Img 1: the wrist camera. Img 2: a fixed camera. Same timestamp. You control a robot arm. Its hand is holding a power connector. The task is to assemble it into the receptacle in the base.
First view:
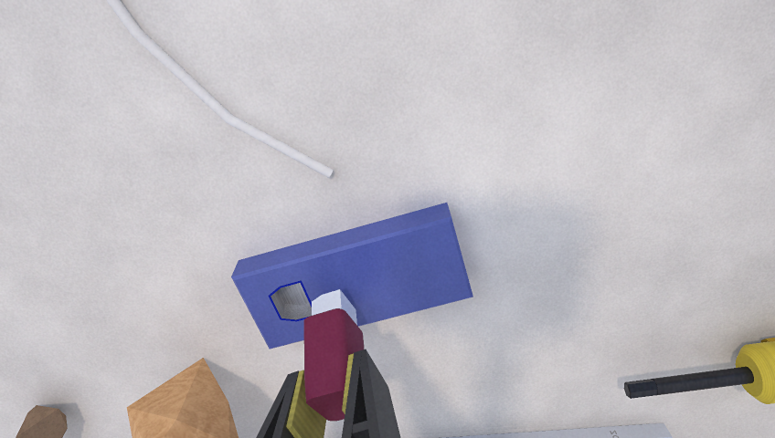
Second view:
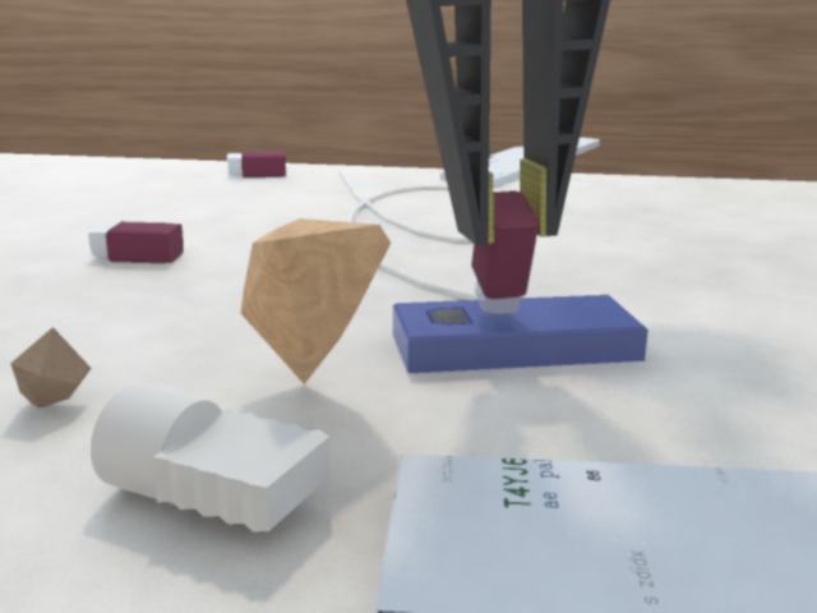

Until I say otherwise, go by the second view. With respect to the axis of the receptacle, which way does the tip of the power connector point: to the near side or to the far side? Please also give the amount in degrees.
20.9° to the far side
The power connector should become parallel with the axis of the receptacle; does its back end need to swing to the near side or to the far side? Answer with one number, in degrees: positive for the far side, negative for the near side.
20.9
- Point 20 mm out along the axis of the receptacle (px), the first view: (282, 344)
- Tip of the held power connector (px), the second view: (495, 300)
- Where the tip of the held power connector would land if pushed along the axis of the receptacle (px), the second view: (494, 315)
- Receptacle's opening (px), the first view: (291, 303)
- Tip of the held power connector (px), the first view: (332, 303)
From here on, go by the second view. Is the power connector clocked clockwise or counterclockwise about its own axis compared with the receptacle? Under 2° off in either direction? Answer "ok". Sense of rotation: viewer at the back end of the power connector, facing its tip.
Counterclockwise
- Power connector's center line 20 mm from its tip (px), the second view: (503, 247)
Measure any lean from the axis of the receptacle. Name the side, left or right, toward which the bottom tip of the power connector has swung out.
left
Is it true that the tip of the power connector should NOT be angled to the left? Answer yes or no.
yes
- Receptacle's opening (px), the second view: (448, 316)
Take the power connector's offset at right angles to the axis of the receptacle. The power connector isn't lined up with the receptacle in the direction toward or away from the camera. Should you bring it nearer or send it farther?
Nearer
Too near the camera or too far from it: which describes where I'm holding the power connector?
Too far from it.
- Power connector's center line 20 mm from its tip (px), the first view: (336, 361)
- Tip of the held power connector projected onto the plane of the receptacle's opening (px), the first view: (333, 294)
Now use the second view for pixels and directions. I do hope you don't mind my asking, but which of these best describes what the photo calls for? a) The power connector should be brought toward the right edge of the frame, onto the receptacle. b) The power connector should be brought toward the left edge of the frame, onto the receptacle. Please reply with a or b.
b
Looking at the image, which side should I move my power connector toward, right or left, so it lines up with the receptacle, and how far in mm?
Left, 14.0 mm
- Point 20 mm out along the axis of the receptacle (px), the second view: (450, 252)
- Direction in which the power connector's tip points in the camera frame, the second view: [-0.06, 0.76, 0.65]
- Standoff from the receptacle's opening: 4.8 mm
